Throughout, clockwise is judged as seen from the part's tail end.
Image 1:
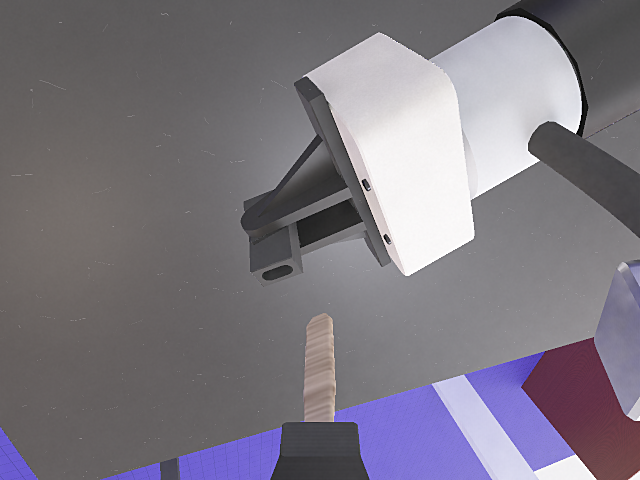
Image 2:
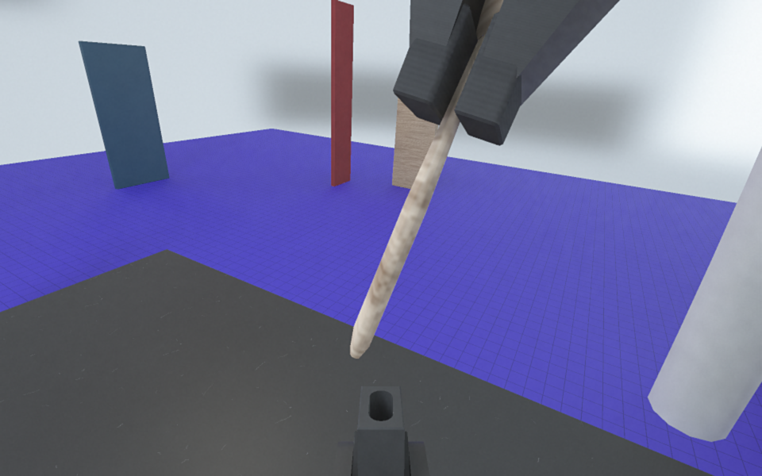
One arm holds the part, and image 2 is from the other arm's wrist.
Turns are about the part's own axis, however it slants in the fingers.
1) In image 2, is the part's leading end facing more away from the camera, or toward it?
Away

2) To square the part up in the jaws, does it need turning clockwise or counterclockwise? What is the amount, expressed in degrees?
27.1° clockwise
